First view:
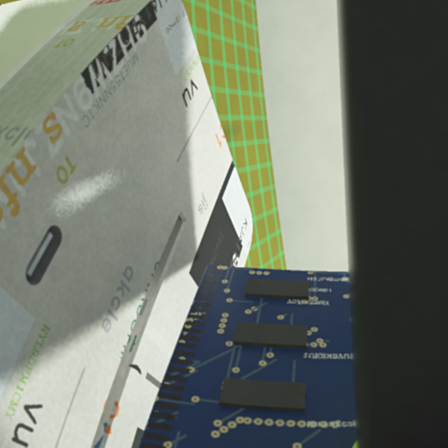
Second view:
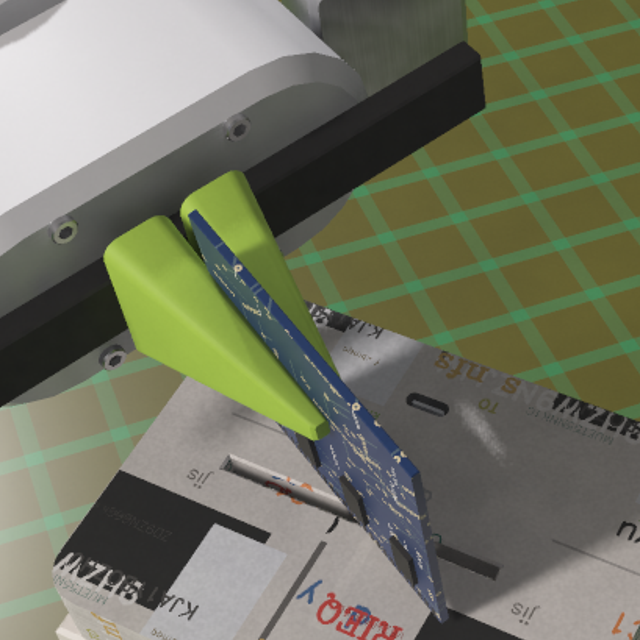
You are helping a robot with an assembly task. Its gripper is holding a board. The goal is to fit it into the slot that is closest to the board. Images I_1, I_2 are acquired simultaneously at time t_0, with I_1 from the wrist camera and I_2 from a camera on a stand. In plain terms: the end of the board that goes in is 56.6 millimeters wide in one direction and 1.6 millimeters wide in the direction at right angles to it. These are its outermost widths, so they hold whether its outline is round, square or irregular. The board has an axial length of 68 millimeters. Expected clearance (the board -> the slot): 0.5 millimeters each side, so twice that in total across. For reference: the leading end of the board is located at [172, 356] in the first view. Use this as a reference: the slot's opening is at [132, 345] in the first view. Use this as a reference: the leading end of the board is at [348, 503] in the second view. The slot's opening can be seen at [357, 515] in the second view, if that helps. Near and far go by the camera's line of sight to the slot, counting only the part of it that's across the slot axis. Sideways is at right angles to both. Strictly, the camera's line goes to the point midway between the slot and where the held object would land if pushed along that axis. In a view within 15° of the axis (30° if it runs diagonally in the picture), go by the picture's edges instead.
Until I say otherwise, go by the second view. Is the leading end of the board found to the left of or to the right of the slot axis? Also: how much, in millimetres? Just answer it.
1.0 mm left

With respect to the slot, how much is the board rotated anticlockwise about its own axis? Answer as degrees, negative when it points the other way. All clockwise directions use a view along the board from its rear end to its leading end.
-25

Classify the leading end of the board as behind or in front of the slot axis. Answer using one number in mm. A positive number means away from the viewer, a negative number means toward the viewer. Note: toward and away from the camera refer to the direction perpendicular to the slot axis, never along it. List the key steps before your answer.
The second view: leading end at [348, 503], slot at [357, 515]
The first view: leading end at [172, 356], slot at [132, 345]
Let g be the gap along the axis, d the offset away from the second view's camera, and s the offset to the right in the second view
s ≈ -1.0 mm
In the second view it looks 2.4 mm out along the axis: 0.55 g + 0.84 d = 2.4
In the first view it looks 7.0 mm out along the axis: 0.84 g - 0.48 d - 0.23 s = 7.0
Solving: g = 7.1 mm, d = -1.8 mm
So: -1.8

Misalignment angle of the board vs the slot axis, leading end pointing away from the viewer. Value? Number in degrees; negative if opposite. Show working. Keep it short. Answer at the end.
Leading end at [348, 503]
50 mm back along its center line: [314, 388]
If it were straight, that would be at [303, 336]
The difference has a component of 49.3 px toward the viewer
At about 4.97 px/mm, that's 49.3 / 4.97 = 9.9 mm
Its rear end leans asin(9.9 / 50) = 11° that way, so its leading end points away from the viewer
So: 11
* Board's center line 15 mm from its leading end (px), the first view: [260, 365]
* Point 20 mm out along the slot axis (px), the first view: [240, 367]
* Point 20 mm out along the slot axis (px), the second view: [341, 454]
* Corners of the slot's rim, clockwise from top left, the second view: [230, 456], [500, 566], [493, 578], [222, 467]
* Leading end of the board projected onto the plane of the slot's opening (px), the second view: [354, 524]
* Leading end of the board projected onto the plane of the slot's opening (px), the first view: [138, 348]
